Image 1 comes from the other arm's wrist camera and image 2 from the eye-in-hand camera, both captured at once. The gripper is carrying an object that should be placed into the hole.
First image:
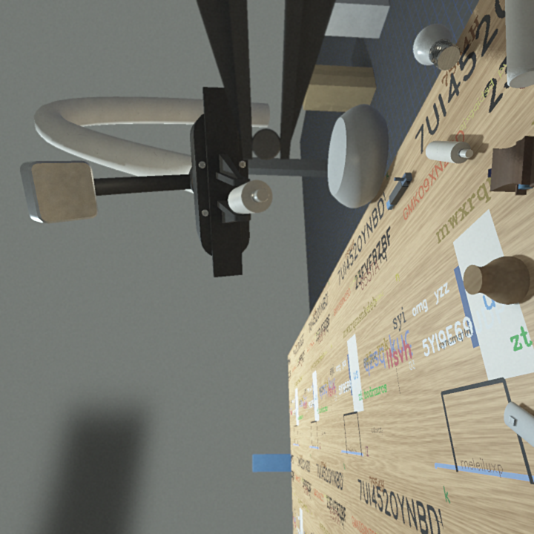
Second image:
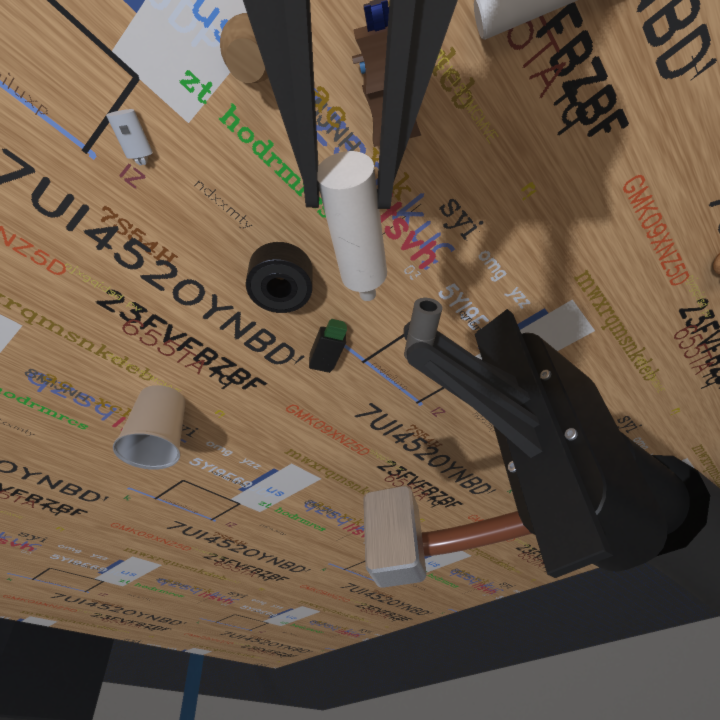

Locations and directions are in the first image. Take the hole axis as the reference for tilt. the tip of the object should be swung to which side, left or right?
left

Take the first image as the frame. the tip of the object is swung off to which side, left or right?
right

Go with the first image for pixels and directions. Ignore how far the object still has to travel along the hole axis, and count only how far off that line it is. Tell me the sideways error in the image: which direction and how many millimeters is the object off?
Left, 1.6 mm

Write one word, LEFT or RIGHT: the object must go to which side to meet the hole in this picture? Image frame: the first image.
RIGHT

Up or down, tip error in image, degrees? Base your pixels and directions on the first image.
Up 13.0°

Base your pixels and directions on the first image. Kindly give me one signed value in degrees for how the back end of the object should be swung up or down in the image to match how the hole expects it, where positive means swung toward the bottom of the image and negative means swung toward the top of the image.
-13.0°

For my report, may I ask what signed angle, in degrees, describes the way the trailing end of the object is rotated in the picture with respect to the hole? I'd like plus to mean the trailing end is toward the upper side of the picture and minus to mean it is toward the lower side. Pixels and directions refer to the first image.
-13.0°

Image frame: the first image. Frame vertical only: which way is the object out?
Toward the bottom

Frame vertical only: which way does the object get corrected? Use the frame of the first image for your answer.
Toward the top
